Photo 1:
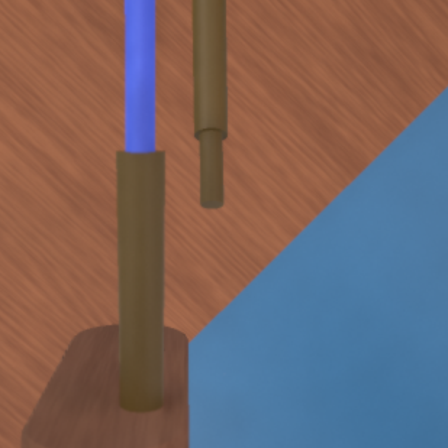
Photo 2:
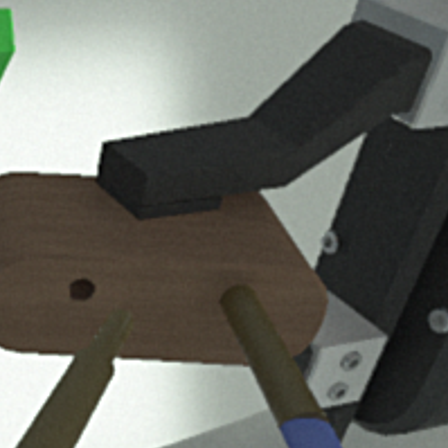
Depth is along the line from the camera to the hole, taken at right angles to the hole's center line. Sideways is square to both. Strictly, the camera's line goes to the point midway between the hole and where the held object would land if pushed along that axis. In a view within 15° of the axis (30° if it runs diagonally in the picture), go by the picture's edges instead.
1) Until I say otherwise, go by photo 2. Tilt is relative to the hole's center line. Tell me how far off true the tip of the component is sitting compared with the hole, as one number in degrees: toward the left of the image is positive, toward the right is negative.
-24°
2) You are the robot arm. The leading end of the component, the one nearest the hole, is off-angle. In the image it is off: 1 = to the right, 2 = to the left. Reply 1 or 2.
1
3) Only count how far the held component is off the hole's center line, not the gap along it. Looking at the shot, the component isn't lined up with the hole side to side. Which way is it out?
Right
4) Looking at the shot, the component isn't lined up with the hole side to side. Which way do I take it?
Left
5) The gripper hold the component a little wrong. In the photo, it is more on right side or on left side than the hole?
Right side
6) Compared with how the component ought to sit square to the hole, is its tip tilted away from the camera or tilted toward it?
Away from the camera
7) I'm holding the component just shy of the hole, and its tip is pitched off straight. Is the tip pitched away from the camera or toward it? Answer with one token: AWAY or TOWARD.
AWAY
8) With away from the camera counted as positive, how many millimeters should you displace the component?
8.9 mm
